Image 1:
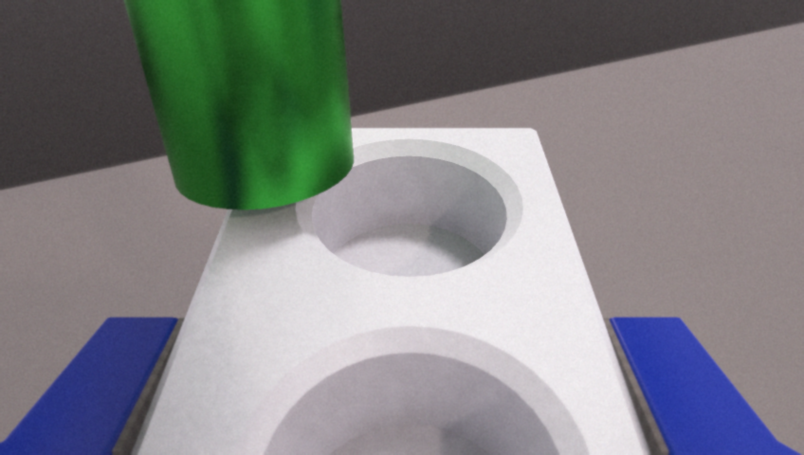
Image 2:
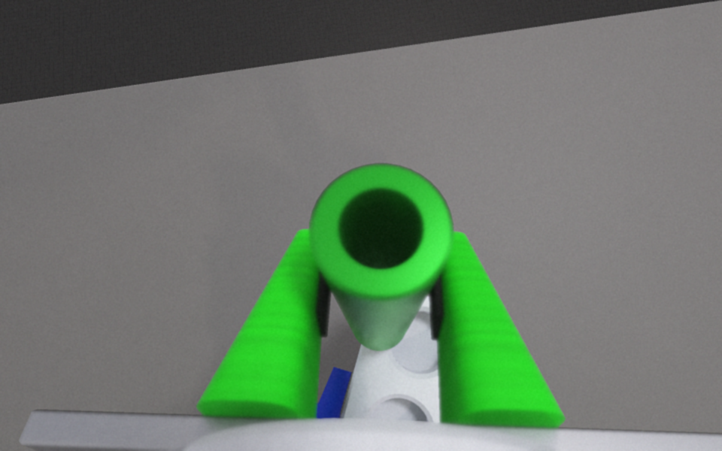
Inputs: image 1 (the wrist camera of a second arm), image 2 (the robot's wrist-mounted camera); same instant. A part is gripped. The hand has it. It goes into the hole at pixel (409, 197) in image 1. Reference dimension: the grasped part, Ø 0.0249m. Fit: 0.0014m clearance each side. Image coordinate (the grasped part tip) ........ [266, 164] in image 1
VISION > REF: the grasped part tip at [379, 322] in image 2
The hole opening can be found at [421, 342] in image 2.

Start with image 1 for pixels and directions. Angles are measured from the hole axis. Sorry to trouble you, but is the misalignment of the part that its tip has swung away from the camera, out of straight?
No
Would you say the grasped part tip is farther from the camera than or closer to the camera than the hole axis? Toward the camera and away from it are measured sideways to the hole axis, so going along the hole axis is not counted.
Farther
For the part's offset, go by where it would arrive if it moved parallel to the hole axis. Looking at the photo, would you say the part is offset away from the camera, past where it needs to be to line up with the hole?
Yes
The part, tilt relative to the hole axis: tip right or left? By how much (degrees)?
Right, 1 deg
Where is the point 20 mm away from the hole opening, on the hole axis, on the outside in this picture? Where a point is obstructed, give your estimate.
[410, 62]
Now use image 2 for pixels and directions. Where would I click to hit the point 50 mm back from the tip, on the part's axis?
[379, 304]
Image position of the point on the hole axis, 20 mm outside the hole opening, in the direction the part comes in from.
[425, 344]
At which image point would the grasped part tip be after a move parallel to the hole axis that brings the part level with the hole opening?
[379, 322]
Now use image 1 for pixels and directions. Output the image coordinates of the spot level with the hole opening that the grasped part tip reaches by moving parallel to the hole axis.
[269, 183]
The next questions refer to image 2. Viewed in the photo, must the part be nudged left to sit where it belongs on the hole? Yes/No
No
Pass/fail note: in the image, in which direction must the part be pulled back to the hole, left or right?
Right
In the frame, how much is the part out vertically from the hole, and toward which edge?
9 mm, toward the top edge
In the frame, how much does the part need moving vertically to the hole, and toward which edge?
9 mm, toward the bottom edge
